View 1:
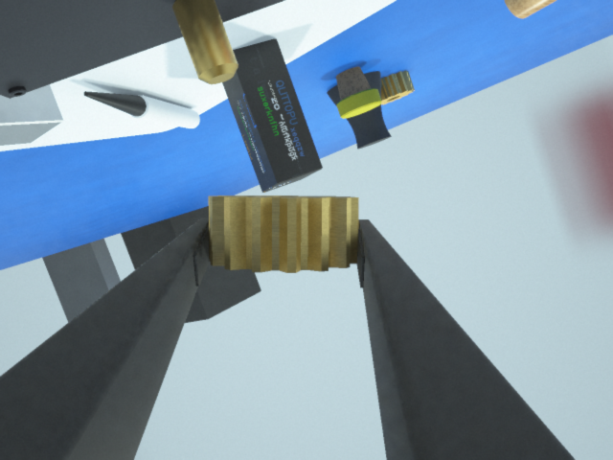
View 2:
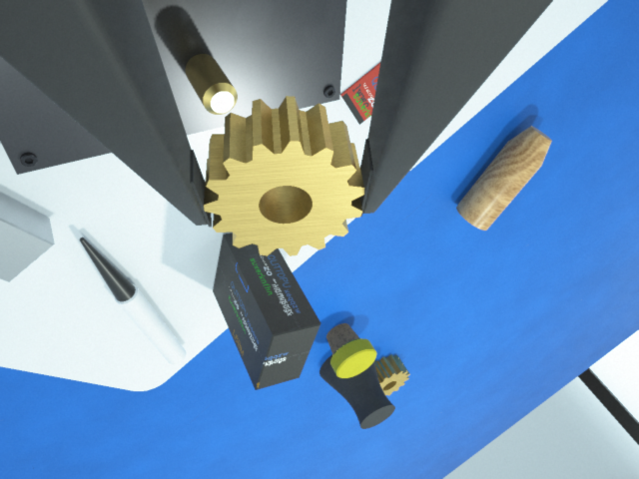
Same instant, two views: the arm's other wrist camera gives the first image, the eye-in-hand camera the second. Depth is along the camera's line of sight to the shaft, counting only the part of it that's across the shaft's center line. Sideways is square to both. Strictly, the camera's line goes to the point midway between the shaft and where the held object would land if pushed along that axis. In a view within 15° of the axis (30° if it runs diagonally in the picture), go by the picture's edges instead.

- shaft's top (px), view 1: [221, 78]
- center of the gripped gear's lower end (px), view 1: [284, 196]
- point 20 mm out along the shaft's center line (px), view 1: [246, 147]
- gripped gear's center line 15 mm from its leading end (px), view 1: [283, 249]
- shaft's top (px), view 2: [222, 102]
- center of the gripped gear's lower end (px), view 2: [282, 159]
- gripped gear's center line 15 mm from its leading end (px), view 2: [285, 196]
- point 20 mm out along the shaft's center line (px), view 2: [244, 136]
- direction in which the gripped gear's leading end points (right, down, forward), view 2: [-0.10, -0.75, 0.65]
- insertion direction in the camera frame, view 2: [-0.44, -0.67, 0.60]
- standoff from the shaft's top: 36.6 mm
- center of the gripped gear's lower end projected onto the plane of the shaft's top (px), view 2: [237, 94]
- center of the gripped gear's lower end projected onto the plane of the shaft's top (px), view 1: [238, 70]

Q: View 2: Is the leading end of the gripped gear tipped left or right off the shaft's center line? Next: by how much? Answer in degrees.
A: right, 19°

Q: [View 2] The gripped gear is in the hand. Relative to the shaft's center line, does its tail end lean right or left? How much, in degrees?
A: left, 19°
